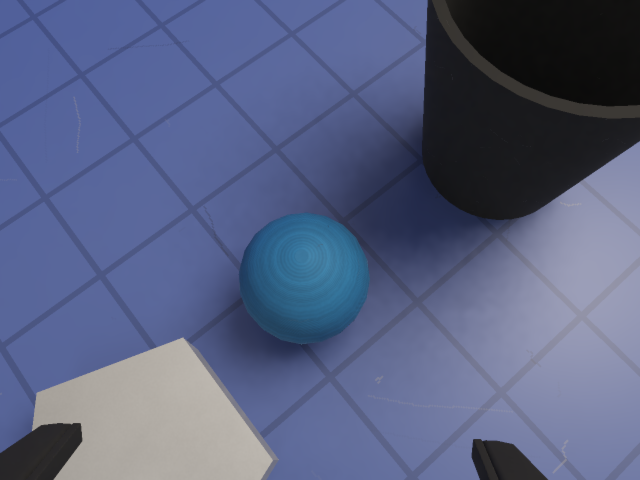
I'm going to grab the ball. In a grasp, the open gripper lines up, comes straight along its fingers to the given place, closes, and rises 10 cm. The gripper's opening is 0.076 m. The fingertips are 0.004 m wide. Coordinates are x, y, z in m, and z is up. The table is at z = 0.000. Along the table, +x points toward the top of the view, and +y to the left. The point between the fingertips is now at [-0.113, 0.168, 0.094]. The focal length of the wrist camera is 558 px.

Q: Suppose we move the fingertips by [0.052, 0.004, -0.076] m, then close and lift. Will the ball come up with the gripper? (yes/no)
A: yes

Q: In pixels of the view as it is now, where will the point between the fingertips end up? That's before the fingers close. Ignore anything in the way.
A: [287, 288]

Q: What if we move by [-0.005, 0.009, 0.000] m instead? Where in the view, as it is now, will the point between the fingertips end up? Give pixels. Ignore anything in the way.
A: [227, 465]

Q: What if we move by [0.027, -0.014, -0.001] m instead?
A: [345, 305]

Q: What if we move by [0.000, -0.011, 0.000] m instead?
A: [330, 439]

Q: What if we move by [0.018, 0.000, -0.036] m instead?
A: [289, 369]
